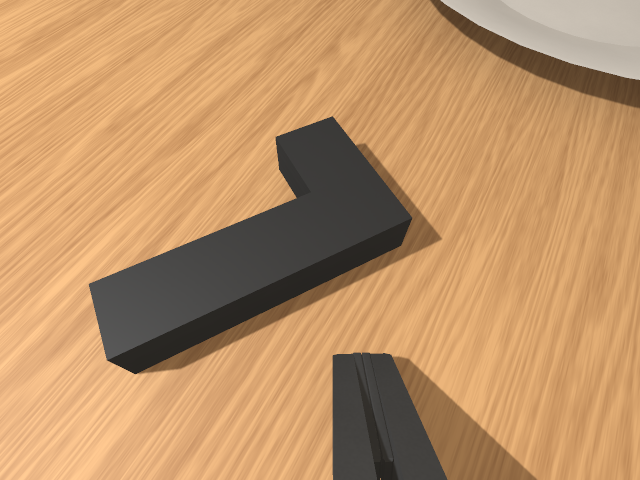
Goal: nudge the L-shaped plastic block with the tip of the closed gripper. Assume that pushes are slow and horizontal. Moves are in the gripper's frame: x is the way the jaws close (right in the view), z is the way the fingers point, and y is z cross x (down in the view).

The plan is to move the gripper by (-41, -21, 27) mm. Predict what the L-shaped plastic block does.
It slides, and turns clockwise by about 25° (seen from above).
